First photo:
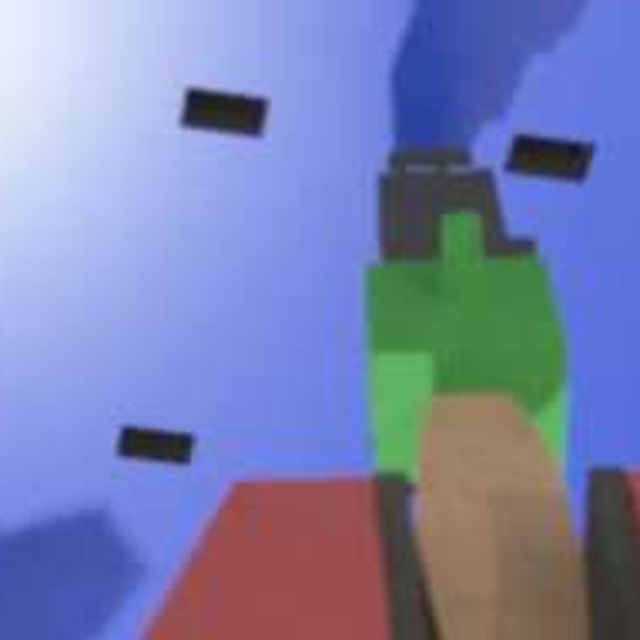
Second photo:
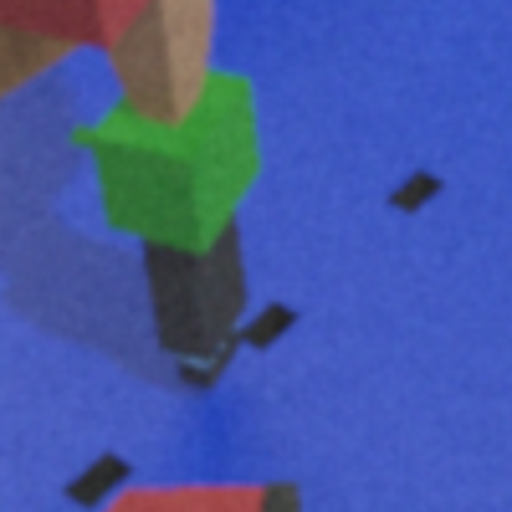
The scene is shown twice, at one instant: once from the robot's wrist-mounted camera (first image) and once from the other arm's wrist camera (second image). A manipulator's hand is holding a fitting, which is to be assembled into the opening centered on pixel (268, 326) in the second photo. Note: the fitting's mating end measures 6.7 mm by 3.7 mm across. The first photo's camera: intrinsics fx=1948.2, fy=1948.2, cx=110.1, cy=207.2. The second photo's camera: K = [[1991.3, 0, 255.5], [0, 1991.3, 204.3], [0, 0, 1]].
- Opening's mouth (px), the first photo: (549, 158)
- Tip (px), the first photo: (428, 168)
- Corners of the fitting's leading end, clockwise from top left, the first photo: (386, 149), (471, 145), (470, 186), (386, 190)
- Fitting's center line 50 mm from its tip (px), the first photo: (495, 570)
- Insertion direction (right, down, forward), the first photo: [0.03, -0.55, 0.83]
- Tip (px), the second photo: (210, 364)
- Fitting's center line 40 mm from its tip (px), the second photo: (163, 60)
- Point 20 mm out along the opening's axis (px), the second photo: (268, 188)
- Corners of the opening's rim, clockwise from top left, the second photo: (233, 336), (274, 299), (303, 316), (262, 353)
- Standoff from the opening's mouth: 3.1 mm
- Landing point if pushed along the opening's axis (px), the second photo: (211, 384)
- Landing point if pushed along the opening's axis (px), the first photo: (424, 147)
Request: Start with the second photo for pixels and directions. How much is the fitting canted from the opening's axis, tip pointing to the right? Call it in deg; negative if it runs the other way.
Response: 5
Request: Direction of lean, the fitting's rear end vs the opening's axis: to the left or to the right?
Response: Left
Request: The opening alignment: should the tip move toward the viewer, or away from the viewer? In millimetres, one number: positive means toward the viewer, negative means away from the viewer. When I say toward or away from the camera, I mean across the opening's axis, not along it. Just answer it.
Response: -8.3
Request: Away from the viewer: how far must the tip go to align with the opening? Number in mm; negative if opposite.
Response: 8.3
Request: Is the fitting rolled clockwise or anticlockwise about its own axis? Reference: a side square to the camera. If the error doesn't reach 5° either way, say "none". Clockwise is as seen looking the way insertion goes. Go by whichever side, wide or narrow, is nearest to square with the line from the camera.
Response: Clockwise
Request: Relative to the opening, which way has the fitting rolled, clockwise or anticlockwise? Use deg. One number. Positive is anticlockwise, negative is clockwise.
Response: 13
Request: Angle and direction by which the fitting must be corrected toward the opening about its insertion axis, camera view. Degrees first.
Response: 13° clockwise
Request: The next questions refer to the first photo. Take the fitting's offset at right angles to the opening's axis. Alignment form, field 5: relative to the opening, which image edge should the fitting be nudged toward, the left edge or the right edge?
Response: Right edge
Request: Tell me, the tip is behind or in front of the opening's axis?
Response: In front
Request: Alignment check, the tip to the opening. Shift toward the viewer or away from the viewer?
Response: Away
